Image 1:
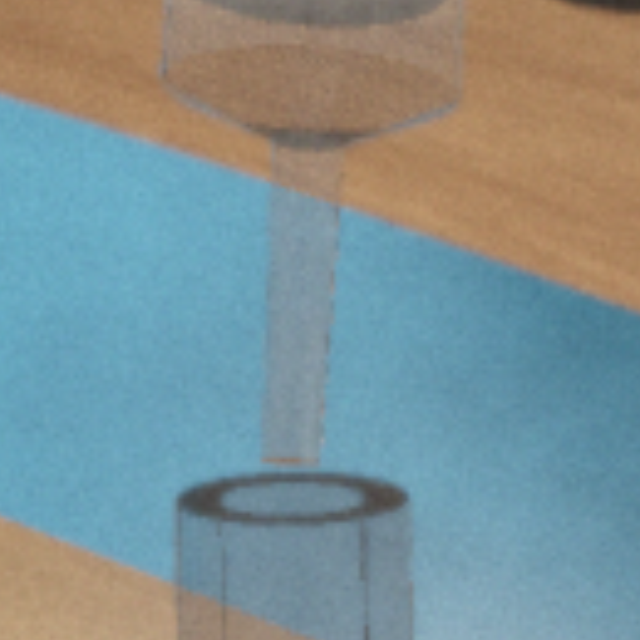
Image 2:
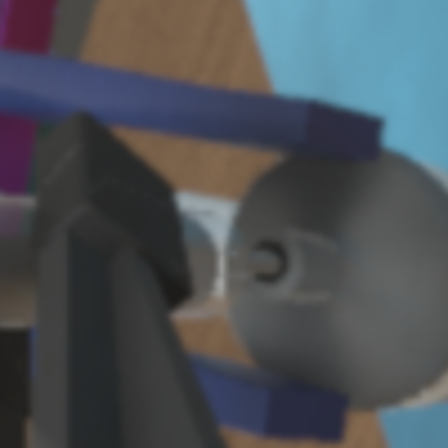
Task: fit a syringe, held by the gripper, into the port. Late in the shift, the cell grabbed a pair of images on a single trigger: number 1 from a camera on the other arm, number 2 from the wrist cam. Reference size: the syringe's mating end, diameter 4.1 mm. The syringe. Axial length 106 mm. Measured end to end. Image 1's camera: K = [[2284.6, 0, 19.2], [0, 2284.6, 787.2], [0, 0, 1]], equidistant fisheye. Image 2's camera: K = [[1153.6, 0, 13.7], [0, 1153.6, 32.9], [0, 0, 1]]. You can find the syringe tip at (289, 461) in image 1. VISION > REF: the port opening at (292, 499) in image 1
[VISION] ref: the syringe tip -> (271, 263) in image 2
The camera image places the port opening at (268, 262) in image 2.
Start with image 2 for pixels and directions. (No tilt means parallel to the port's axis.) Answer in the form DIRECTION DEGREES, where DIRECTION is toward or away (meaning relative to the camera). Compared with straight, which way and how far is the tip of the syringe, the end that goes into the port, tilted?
toward 7

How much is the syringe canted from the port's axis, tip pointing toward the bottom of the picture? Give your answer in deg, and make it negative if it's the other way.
-4

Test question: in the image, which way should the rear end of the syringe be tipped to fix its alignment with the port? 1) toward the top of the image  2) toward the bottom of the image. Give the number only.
1

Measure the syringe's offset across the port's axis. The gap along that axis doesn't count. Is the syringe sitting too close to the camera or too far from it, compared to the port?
Too close
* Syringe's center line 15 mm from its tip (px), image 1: (305, 195)
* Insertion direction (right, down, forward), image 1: [0.00, 0.99, -0.10]
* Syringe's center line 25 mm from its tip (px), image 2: (187, 263)
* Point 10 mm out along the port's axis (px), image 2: (244, 259)
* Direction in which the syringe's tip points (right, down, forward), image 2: [0.69, 0.15, 0.71]
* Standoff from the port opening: 0.0025 m
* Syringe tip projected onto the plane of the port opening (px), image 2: (277, 264)
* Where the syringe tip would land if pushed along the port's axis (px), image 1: (290, 506)

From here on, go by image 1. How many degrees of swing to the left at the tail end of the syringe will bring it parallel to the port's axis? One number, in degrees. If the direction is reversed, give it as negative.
+5

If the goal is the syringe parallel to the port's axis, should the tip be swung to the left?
No

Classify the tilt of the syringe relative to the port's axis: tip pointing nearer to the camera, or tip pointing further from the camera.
Further
